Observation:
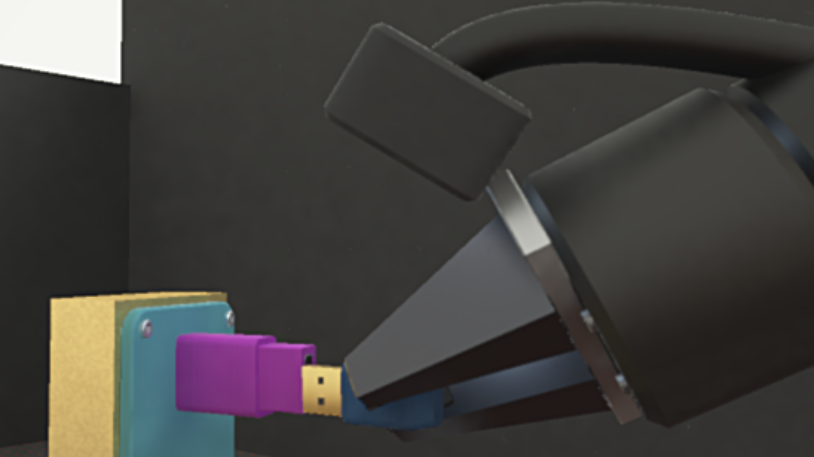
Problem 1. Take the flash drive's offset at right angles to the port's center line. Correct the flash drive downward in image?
No
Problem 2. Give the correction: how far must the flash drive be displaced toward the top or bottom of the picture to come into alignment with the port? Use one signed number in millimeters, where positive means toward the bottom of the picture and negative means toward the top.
-2.6 mm
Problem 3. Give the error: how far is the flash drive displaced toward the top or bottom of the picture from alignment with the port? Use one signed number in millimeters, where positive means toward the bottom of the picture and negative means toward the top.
+2.6 mm
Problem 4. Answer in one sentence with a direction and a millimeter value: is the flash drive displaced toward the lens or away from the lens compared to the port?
It is displaced 11.7 mm toward the lens.
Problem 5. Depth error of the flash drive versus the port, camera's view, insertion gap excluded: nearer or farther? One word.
nearer
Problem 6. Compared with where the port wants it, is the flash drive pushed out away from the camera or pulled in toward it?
Pulled in
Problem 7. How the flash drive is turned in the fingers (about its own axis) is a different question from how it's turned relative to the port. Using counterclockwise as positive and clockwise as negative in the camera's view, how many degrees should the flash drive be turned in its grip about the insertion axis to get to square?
-30°
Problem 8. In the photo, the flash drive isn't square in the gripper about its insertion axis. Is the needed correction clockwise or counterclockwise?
Clockwise
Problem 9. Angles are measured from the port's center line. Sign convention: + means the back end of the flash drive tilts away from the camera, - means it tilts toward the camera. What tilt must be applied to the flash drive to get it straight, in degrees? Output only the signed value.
+8
